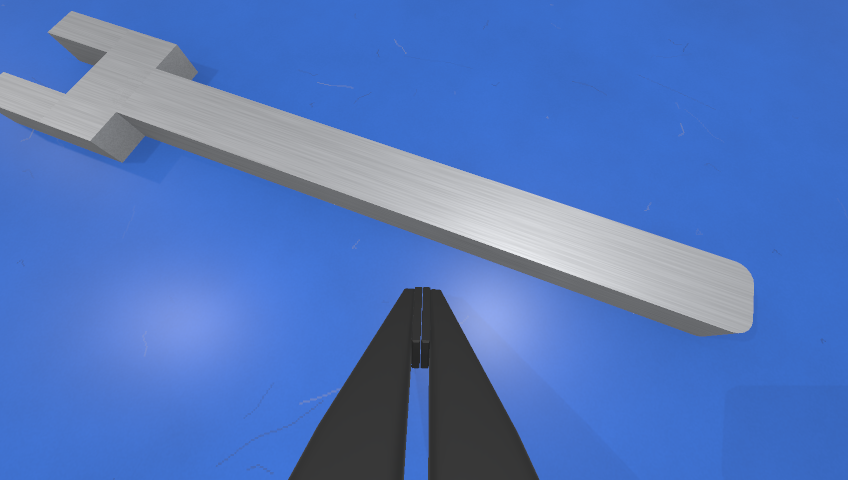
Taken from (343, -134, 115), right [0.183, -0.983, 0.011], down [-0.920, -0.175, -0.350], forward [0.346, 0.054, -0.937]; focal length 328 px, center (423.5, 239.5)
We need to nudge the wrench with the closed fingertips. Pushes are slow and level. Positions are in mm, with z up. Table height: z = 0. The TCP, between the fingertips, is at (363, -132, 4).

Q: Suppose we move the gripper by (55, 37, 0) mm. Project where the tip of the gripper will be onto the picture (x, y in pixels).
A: (356, 147)

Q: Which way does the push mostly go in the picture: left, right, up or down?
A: up

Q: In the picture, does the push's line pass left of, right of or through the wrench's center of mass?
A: Right of it

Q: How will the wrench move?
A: It slides, and turns counterclockwise by about 10° (seen from above).

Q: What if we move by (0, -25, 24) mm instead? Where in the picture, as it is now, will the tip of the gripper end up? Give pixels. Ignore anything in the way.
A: (516, 301)
